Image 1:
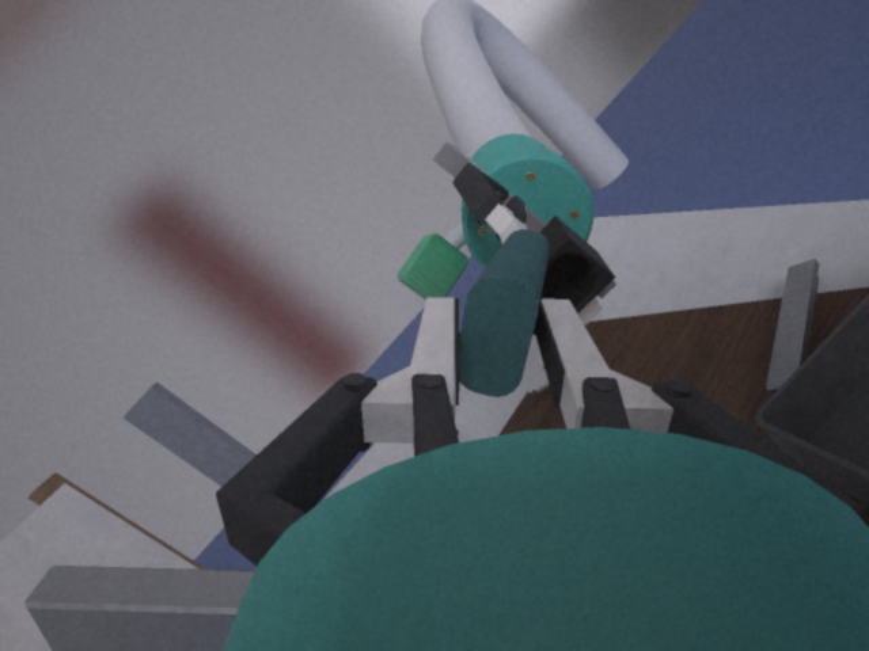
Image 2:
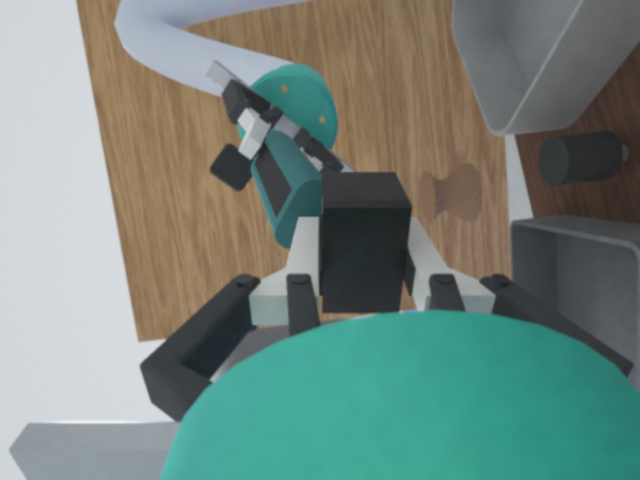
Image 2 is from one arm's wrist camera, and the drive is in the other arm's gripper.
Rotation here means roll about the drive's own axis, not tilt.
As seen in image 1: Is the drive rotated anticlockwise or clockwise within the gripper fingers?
clockwise

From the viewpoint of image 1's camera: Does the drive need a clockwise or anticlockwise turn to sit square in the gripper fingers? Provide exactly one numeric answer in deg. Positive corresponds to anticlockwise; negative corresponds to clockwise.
9

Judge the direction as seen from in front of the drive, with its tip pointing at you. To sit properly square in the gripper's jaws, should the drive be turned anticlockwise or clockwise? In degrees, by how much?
clockwise, 9 deg

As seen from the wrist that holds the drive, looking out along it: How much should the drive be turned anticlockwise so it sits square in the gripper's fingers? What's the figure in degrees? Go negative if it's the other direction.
9
